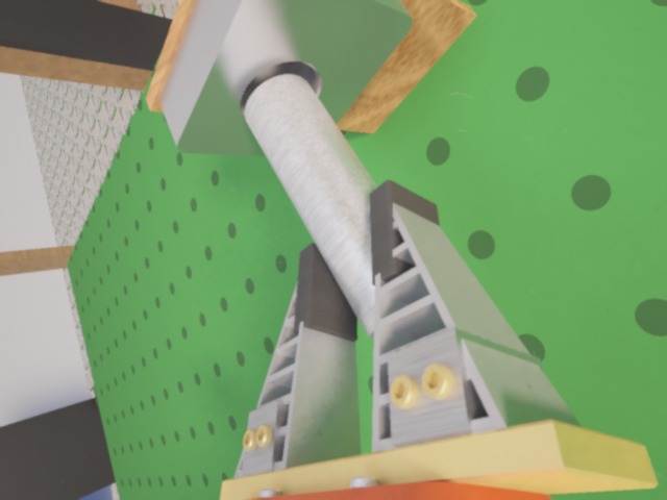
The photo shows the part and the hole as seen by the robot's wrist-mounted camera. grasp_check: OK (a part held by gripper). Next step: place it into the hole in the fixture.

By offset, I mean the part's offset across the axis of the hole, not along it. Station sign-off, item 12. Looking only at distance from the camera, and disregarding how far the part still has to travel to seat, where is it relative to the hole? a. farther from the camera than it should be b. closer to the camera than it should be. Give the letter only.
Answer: b

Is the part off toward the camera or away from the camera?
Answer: toward the camera

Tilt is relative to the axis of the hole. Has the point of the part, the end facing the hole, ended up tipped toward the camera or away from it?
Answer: Away from it

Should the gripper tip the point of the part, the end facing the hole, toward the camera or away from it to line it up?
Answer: Toward the camera

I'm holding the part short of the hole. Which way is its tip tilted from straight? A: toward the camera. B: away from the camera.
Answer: B

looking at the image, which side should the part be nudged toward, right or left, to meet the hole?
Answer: right

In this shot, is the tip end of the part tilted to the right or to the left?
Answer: It's tilted to the left.

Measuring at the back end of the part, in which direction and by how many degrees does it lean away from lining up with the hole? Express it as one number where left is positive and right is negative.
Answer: -4°

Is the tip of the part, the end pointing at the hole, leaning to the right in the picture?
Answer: No
